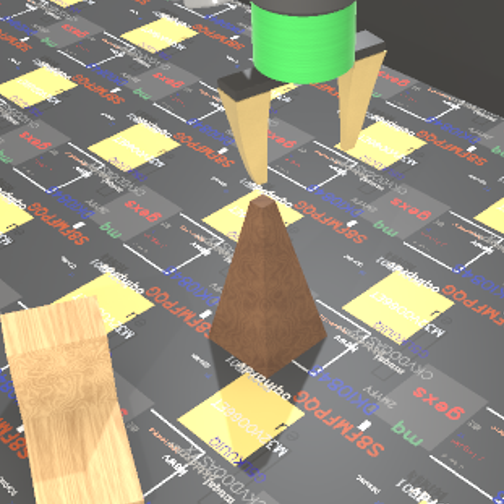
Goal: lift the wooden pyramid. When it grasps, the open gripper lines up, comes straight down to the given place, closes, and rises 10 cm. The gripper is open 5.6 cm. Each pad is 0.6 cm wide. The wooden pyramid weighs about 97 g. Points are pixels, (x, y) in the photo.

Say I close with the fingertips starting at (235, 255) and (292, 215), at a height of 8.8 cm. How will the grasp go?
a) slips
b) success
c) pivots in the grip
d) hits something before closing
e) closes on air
b
